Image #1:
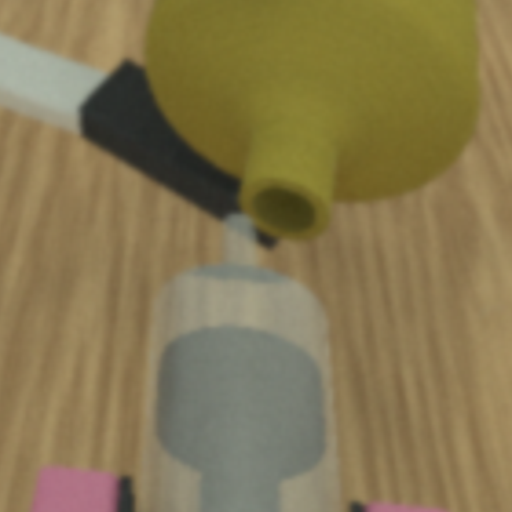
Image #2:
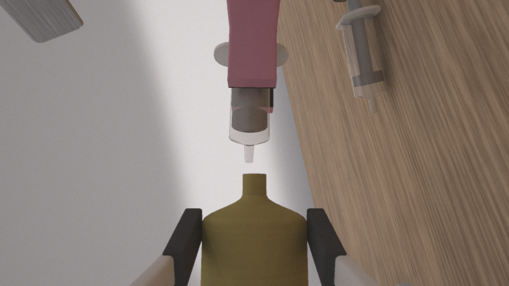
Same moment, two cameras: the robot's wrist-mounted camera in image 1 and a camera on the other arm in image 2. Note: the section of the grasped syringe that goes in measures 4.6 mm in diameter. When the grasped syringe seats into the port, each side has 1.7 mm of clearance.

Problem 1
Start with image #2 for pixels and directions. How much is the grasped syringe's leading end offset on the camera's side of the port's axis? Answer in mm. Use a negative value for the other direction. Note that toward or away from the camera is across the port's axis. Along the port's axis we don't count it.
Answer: +4.8

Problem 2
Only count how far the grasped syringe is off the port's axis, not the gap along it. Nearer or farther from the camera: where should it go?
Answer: farther

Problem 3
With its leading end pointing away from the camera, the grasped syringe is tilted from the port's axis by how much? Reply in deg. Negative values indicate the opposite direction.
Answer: -10

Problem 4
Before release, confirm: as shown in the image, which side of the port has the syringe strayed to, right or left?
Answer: Left

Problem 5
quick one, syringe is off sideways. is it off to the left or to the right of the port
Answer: to the left

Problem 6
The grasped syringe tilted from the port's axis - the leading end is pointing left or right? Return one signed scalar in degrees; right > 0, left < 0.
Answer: -1

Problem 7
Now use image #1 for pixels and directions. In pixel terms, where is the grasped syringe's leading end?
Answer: (238, 224)

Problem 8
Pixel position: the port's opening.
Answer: (284, 210)

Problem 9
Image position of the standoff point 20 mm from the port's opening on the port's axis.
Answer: (260, 370)

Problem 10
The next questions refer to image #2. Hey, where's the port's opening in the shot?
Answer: (254, 174)

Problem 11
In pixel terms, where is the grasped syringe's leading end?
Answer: (248, 162)

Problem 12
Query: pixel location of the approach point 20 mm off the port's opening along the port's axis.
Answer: (254, 132)

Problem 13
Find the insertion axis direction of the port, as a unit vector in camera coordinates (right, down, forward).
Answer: [0.00, 0.99, -0.16]

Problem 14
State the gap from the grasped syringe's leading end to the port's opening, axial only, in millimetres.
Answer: 5.2 mm

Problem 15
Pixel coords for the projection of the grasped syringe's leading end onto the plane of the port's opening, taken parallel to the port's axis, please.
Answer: (248, 173)

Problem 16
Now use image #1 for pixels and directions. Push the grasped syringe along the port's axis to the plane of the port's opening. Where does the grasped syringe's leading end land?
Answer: (245, 187)

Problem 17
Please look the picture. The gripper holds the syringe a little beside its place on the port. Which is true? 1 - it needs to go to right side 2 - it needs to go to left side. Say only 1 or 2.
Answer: 1

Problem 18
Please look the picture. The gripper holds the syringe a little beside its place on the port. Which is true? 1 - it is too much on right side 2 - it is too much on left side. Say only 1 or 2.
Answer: 2

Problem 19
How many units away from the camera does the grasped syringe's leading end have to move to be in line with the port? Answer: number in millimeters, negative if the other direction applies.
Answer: +2.1

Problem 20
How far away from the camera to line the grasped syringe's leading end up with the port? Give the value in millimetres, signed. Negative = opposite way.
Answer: +2.1
